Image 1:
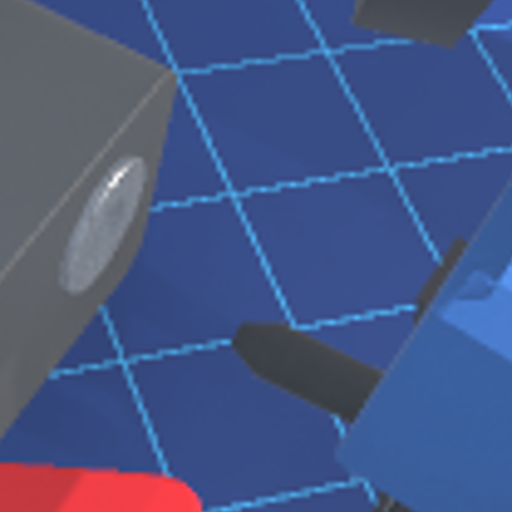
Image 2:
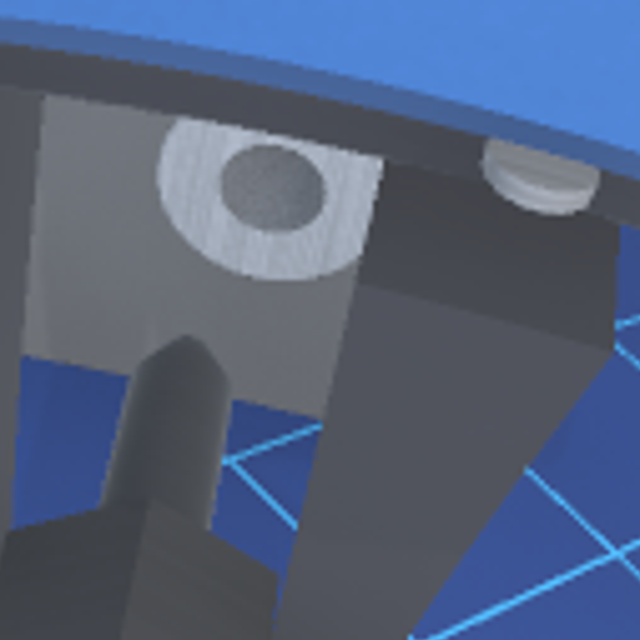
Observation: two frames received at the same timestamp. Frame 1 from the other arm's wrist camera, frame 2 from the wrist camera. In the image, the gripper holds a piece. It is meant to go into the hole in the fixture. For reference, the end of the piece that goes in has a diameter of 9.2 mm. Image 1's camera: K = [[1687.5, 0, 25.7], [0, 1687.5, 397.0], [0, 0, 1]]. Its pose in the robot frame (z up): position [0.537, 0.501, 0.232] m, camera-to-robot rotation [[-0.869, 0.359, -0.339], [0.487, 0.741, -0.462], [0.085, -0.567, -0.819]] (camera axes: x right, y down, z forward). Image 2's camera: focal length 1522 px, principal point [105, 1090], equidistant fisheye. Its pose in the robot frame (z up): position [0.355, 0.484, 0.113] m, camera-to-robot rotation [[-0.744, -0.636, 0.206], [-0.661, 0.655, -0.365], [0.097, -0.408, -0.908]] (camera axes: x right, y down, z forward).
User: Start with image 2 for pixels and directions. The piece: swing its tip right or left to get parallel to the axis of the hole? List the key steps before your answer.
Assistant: Tip at [188, 353]
30 mm back along its center line: [139, 590]
If it were straight, that would be at [119, 576]
The difference has a component of 23.1 px right
At about 13.02 px/mm, that's 23.1 / 13.02 = 1.8 mm
Its rear end leans asin(1.8 / 30) = 3° that way, so its tip points left
Final answer: right
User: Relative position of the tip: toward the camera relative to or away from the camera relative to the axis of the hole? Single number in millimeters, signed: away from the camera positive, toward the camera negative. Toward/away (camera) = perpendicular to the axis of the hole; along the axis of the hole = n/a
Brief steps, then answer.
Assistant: Image 2: tip at [188, 353], hole at [272, 189]
Image 1: tip at [236, 333], hole at [108, 227]
Let g be the gap along the axis, d the offset away from image 2's camera, and s the offset to the right in image 2
s ≈ -3.1 mm
In image 2 it looks 16.7 mm out along the axis: 0.51 g + 0.86 d + 0.02 s = 16.7
In image 1 it looks 24.8 mm out along the axis: 0.97 g + 0.17 d + 0.17 s = 24.8
Solving: g = 25.3 mm, d = 4.5 mm
Final answer: +4.5
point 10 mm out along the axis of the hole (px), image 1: [164, 256]
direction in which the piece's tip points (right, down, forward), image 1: [-0.88, -0.45, 0.18]
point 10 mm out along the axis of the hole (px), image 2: [258, 238]
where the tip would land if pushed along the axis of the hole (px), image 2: [232, 216]
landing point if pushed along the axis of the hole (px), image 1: [94, 259]
